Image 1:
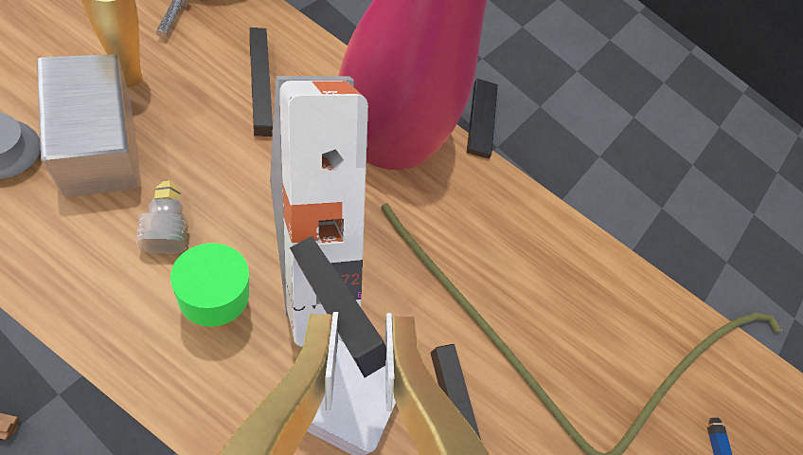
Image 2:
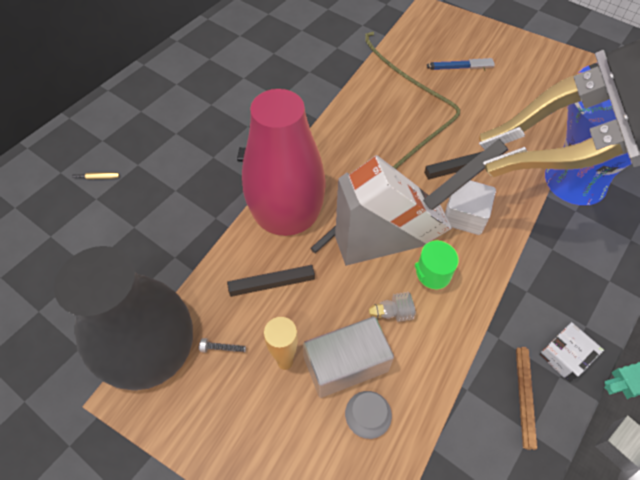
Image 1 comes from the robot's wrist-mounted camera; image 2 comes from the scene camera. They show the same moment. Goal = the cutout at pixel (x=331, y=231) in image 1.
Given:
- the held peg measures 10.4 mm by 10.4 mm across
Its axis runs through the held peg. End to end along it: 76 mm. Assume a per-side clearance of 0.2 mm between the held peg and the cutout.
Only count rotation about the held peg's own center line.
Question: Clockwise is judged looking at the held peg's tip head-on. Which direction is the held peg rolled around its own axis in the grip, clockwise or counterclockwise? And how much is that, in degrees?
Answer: clockwise, 22 deg
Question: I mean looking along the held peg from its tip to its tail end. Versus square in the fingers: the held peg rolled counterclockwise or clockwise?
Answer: clockwise
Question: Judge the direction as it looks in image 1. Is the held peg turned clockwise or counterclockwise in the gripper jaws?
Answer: counterclockwise
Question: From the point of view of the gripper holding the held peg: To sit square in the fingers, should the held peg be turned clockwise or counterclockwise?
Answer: clockwise
